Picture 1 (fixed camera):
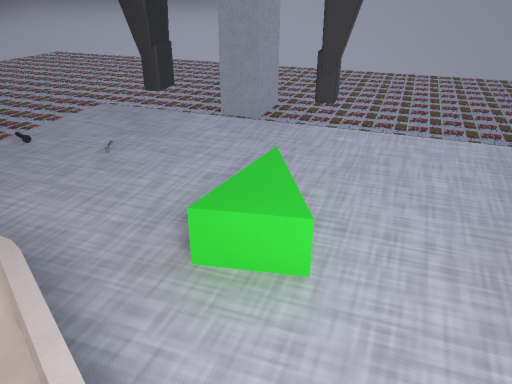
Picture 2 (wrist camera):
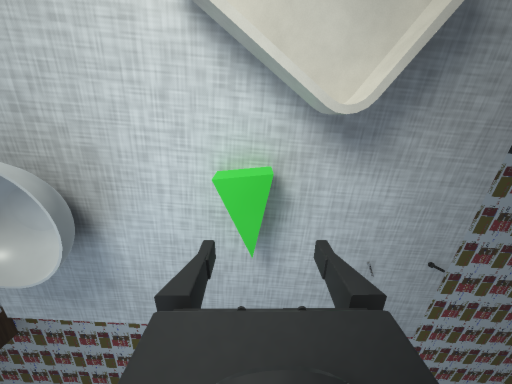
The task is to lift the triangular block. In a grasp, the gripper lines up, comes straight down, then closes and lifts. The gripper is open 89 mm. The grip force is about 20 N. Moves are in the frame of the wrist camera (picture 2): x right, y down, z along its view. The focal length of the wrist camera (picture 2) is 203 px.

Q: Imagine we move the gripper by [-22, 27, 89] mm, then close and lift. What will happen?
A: A finger catches its edge, and pushes it aside.
